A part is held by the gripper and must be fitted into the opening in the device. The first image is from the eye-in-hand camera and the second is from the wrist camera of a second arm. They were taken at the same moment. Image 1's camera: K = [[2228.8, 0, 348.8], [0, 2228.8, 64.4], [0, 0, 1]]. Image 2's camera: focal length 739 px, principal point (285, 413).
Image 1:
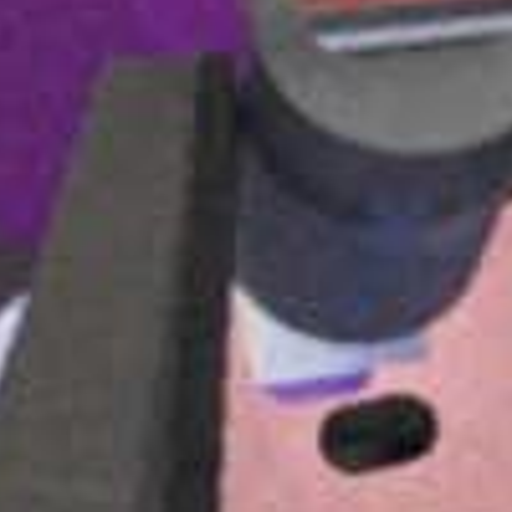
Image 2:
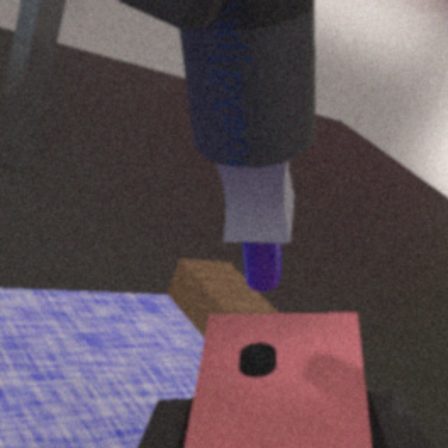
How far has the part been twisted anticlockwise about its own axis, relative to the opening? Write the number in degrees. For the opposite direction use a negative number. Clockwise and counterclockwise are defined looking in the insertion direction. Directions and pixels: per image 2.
-2

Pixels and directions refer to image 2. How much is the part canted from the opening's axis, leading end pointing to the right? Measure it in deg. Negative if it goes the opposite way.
1

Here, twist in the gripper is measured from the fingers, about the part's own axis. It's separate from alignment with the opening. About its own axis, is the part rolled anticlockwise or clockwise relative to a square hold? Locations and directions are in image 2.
anticlockwise

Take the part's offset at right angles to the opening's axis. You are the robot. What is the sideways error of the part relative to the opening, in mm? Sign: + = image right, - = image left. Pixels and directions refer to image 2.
+1.5 mm

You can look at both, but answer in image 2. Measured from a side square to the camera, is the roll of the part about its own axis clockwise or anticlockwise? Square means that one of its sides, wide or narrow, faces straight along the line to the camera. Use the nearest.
clockwise

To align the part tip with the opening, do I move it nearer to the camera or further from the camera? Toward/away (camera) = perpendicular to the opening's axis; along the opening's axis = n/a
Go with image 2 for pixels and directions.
nearer

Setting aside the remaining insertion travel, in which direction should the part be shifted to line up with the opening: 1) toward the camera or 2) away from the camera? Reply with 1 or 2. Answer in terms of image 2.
1

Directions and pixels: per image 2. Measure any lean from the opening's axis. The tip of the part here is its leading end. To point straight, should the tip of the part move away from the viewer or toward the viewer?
toward

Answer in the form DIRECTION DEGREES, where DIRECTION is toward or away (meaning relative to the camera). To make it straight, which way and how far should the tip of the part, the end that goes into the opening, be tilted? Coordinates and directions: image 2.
toward 8

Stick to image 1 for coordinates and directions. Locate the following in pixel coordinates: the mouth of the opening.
(378, 433)

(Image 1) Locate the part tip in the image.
(315, 368)

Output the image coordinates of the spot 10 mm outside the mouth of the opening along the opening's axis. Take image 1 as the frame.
(378, 377)

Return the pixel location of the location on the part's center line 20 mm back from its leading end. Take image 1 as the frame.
(355, 222)

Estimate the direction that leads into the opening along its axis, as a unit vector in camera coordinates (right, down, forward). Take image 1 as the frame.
[0.01, 0.49, 0.87]

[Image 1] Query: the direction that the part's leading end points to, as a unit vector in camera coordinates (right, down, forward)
[-0.12, 0.51, 0.85]

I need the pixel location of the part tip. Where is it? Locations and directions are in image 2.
(264, 274)

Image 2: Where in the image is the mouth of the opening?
(257, 359)

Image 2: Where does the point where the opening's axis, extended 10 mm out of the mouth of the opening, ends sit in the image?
(253, 294)

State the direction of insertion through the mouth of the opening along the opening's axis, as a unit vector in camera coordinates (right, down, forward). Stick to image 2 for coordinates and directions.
[0.03, 0.77, 0.63]

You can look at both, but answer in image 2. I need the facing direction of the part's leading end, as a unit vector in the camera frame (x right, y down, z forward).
[0.03, 0.68, 0.73]

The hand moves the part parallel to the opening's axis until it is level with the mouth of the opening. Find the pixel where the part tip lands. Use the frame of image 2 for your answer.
(267, 343)

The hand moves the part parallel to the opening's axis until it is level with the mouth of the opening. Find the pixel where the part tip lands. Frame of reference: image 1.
(319, 429)
